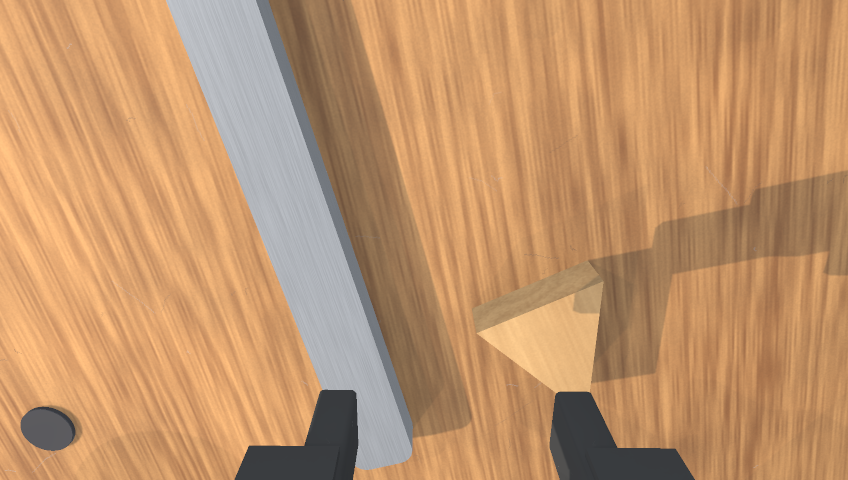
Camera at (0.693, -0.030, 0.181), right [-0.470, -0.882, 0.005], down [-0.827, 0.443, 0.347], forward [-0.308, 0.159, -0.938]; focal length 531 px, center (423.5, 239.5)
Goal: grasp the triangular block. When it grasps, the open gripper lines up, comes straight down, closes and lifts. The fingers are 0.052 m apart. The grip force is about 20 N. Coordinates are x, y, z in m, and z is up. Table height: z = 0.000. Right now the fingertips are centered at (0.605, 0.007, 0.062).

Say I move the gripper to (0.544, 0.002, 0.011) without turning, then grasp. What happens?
The fingers miss it, and close on air.

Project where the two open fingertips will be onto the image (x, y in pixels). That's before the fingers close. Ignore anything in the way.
(462, 435) and (593, 436)

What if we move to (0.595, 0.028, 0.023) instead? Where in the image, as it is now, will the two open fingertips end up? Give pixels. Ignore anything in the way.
(333, 385) and (482, 387)
